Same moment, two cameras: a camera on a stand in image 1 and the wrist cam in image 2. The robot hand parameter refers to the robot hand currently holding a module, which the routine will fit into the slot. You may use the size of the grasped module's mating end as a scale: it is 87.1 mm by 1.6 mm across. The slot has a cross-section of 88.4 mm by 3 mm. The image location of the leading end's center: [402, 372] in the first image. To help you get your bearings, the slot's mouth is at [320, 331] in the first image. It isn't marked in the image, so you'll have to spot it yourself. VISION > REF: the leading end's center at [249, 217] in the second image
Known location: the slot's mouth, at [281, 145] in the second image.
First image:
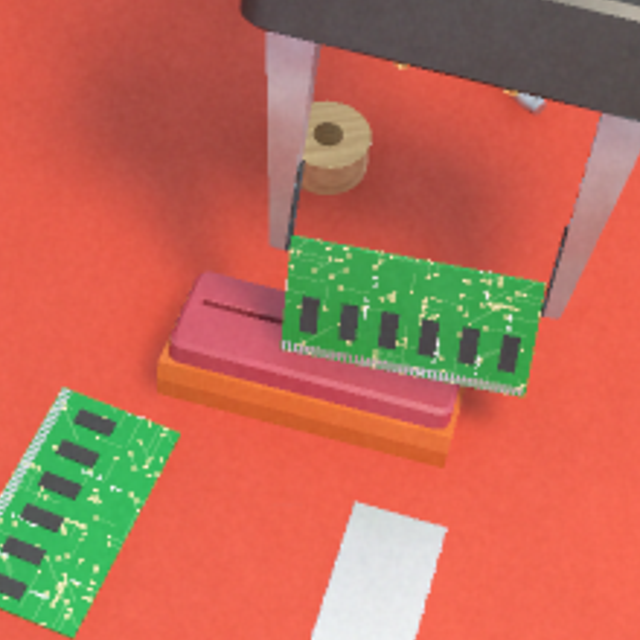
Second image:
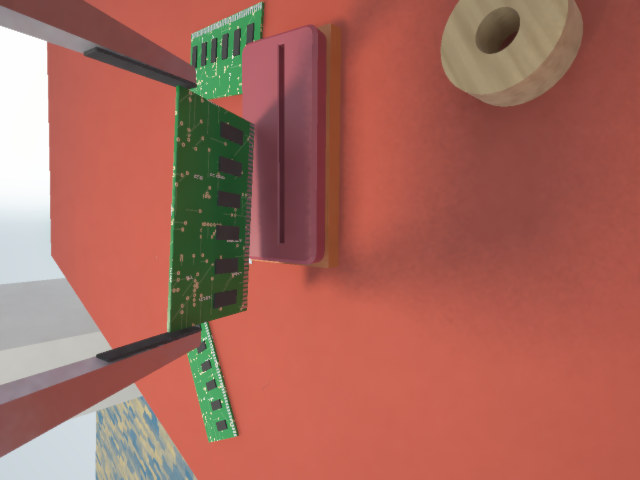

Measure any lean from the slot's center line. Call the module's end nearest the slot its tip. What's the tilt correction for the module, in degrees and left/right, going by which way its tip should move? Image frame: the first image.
4° left
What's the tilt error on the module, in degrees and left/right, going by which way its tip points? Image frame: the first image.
4° right
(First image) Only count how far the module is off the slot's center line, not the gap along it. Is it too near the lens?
Yes
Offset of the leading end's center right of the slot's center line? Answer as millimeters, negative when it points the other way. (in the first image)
31.2
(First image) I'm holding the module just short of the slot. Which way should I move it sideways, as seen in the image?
Left.
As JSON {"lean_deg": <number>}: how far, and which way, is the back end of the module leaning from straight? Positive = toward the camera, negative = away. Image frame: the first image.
{"lean_deg": -8}
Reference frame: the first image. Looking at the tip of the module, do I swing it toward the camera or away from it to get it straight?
Away
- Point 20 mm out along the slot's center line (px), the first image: [327, 289]
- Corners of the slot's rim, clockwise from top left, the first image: [205, 298], [438, 358], [437, 364], [202, 303]
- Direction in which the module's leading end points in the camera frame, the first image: [-0.08, 0.80, 0.59]
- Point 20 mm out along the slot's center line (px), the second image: [250, 137]
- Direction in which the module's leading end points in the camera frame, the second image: [0.40, 0.01, 0.92]
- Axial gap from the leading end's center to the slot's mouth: 4.4 mm
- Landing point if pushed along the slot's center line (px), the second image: [255, 217]
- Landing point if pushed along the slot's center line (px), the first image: [400, 381]
